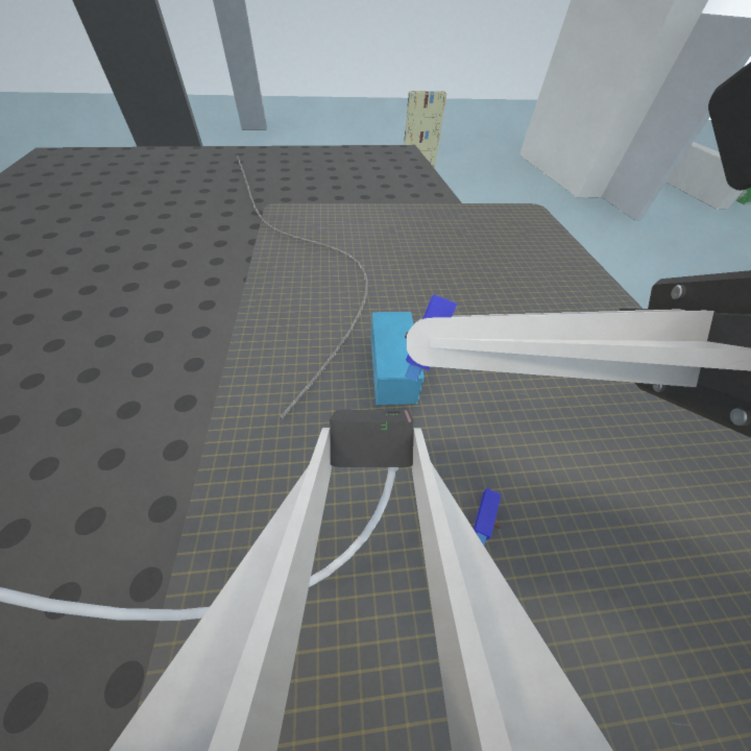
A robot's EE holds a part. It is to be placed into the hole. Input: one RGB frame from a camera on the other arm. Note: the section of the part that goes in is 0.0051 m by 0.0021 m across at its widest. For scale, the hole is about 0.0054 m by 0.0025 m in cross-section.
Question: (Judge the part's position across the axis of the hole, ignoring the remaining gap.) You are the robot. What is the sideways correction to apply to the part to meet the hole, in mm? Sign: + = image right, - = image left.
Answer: -6 mm
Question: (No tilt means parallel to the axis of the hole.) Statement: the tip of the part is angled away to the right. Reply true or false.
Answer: false
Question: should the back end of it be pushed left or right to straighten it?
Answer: left
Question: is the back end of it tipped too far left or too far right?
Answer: right
